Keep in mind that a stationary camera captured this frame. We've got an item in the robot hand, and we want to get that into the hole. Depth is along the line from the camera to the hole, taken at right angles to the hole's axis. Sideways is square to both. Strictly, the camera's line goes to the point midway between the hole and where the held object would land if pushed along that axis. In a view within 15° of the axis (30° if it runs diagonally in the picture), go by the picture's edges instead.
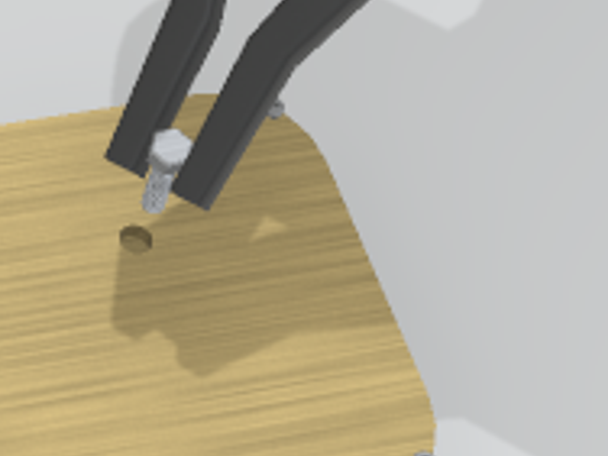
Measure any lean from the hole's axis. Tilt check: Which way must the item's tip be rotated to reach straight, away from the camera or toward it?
The tip must be rotated 7° toward the camera.
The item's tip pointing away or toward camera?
away
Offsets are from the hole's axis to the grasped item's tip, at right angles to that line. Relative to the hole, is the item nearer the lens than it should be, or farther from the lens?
Farther
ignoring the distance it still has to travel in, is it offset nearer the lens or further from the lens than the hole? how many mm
further from the lens, 3.2 mm
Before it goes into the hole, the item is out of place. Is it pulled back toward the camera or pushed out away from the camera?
Pushed out
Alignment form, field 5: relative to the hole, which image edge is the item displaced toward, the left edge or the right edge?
Right edge
